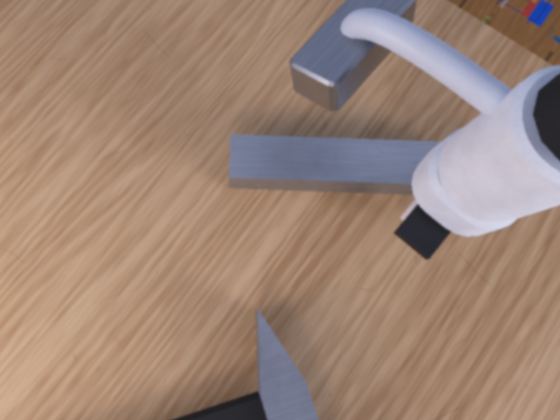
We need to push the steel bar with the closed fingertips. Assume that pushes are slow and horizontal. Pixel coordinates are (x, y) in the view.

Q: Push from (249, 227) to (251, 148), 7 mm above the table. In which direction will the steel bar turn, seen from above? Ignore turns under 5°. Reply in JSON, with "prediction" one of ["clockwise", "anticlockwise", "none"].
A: {"prediction": "clockwise"}
